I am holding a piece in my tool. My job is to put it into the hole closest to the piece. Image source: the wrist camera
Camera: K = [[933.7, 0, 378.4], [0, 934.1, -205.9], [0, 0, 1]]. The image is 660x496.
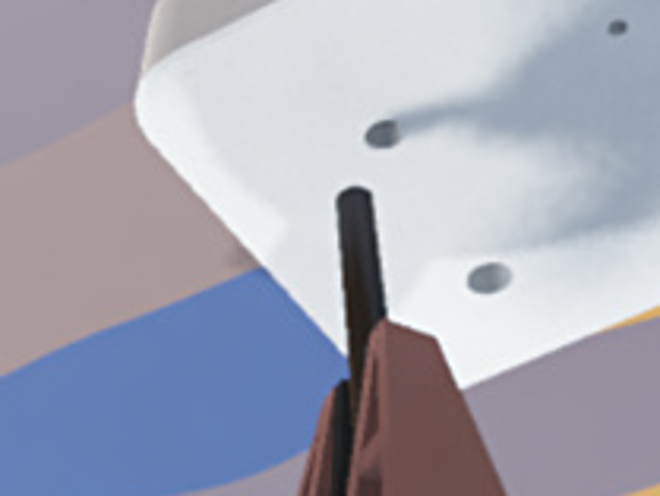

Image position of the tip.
(353, 195)
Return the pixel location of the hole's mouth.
(384, 136)
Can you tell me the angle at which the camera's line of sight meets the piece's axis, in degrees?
51°
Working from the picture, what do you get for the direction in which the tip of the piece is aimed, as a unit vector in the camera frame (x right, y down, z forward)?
[-0.11, -0.46, 0.88]
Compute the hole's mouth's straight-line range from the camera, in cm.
12.6 cm
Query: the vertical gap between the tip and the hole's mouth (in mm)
9 mm
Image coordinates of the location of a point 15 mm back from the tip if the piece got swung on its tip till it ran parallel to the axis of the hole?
(364, 312)
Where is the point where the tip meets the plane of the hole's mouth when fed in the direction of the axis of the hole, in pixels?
(348, 140)
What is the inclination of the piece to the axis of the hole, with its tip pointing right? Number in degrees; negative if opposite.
-1
